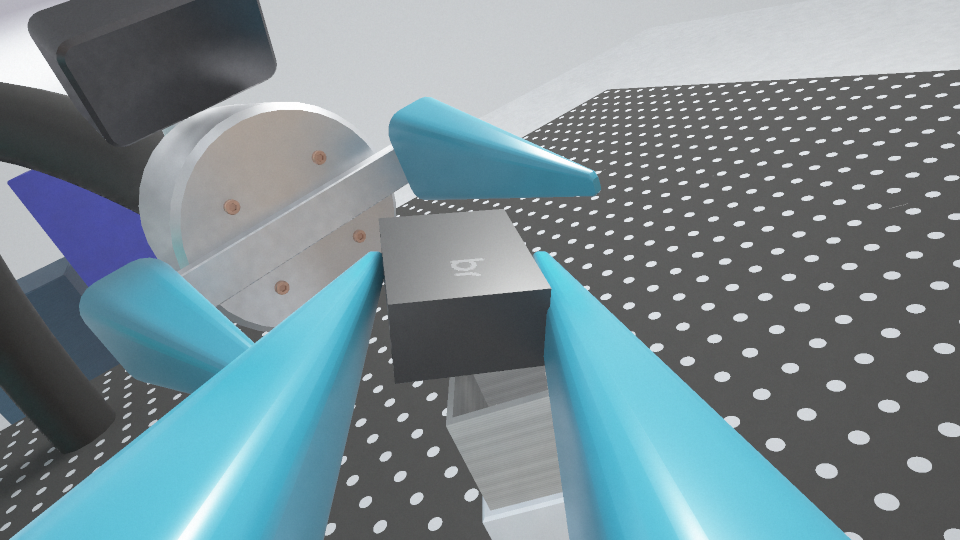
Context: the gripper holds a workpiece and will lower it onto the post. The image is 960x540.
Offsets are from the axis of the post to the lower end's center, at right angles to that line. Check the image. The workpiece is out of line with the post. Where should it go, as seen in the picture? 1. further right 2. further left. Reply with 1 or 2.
1

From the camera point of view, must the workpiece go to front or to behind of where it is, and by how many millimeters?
To front, 4.2 mm

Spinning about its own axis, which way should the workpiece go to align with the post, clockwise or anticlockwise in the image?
It should go clockwise.

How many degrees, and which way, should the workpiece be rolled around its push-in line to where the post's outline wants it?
11° clockwise.

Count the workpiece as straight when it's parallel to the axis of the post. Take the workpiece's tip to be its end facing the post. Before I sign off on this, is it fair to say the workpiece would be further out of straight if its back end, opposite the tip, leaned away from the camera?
No

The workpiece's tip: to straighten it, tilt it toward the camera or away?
Toward, by 7°.

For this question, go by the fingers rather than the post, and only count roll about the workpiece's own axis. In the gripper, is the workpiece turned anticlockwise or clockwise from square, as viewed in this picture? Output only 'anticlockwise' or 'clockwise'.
anticlockwise

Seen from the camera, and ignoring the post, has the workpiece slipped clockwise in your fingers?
No

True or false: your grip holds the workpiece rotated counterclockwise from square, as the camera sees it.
True

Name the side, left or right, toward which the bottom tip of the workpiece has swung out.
left

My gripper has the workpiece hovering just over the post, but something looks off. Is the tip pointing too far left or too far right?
Too far left.

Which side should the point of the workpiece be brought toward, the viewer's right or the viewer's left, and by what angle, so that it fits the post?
The viewer's right, 20°
